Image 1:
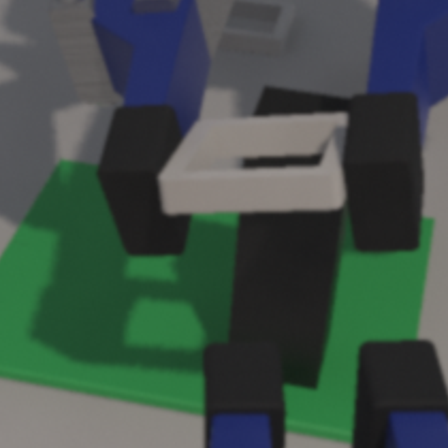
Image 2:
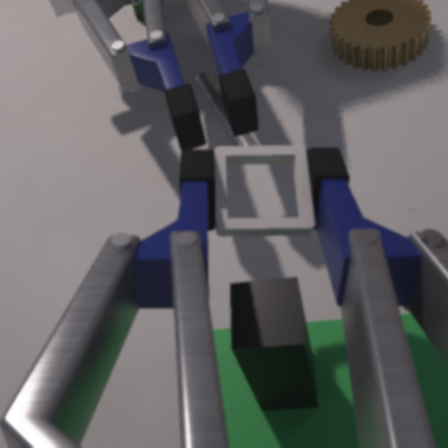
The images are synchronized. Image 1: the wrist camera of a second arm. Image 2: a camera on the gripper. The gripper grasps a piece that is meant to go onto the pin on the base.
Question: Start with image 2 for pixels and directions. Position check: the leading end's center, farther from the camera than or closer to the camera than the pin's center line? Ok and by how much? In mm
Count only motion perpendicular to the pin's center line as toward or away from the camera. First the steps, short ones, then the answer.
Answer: Image 2: leading end at (261, 194), pin at (265, 311)
Image 1: leading end at (266, 178), pin at (306, 116)
Let g be the gap along the axis, d the offset away from image 2's camera, and s the offset to the right in image 2
s ≈ 7.5 mm
In image 2 it looks 31.6 mm out along the axis: 0.43 g + 0.9 d - 0.05 s = 31.6
In image 1 it looks -10.0 mm out along the axis: 0.88 g - 0.46 d - 0.03 s = -10.0
Solving: g = 6.0 mm, d = 32.7 mm
Answer: Farther, 32.7 mm

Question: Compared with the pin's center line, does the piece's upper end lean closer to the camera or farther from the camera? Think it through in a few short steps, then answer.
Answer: Leading end at (261, 194)
10 mm back along its center line: (263, 177)
If it were straight, that would be at (255, 173)
The difference has a component of 5.0 px closer to the camera
At about 2.83 px/mm, that's 5.0 / 2.83 = 1.8 mm
Its upper end leans asin(1.8 / 10) = 10° that way, so its leading end points farther from the camera
Answer: Closer

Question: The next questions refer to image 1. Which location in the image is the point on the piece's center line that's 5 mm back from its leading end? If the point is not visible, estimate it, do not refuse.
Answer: (263, 147)

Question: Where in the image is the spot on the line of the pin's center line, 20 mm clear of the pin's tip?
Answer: (319, 7)

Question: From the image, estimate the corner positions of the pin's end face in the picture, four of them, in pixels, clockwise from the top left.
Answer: (264, 85), (365, 100), (352, 149), (245, 133)

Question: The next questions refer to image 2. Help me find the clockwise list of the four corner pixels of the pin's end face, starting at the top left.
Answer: (229, 283), (297, 276), (304, 343), (231, 349)

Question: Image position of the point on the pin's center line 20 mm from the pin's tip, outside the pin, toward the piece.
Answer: (253, 275)

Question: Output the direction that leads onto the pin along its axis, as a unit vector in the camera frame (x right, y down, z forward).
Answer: [0.22, 0.62, 0.75]

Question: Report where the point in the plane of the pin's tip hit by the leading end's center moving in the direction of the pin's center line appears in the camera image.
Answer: (264, 206)

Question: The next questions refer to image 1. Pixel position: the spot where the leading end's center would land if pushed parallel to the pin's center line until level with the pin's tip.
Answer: (262, 212)

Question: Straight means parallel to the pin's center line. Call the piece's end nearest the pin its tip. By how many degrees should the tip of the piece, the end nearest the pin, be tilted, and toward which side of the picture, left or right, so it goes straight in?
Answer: 11° to the left

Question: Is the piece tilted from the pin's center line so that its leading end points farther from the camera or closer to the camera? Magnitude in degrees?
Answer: Closer, 10°

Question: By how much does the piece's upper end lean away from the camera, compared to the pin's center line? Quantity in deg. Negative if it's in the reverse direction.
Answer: +10
